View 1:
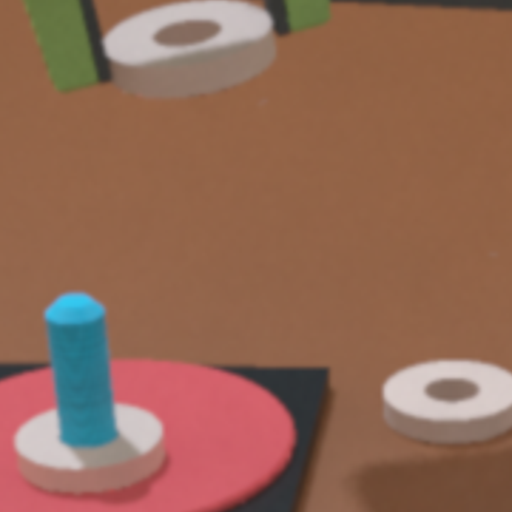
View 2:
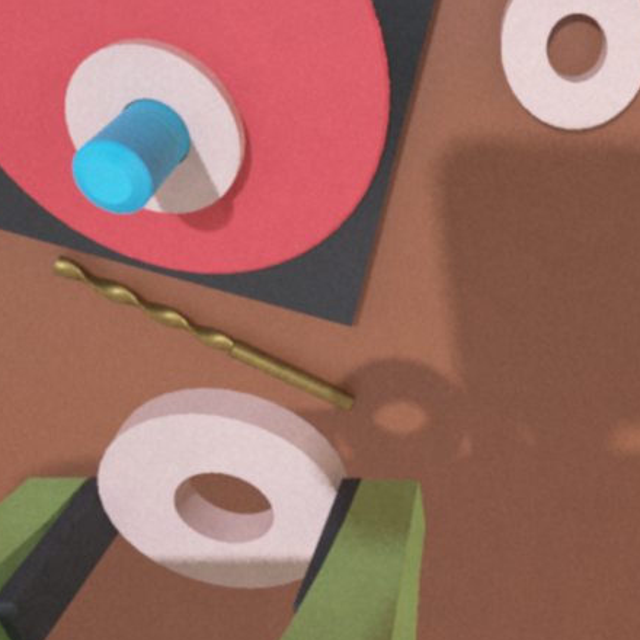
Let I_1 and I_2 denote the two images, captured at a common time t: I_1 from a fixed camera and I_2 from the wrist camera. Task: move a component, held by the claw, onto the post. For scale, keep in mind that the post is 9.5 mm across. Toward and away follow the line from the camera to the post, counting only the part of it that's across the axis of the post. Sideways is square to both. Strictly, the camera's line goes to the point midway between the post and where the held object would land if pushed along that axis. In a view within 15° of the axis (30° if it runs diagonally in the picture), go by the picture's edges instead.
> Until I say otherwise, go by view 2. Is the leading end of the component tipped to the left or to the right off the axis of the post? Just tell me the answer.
right

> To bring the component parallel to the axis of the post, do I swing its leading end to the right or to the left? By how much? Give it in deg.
3 degrees left

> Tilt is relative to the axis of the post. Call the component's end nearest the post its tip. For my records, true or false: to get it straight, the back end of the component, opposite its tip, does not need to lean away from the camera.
True

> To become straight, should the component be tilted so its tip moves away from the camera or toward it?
It should be tilted so its tip moves away from the camera.

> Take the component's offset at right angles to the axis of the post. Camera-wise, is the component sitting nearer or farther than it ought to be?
farther

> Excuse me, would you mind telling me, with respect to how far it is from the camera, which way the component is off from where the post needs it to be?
Too far from the camera
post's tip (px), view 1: [73, 300]
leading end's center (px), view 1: [192, 64]
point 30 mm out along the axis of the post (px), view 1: [51, 114]
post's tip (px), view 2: [108, 182]
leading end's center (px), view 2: [236, 480]
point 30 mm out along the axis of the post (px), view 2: [18, 276]
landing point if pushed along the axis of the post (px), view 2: [287, 313]
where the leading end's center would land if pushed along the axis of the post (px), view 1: [213, 332]

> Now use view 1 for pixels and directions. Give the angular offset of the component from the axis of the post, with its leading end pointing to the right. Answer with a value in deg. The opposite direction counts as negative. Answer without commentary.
6

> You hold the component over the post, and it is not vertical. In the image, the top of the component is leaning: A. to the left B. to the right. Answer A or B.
A
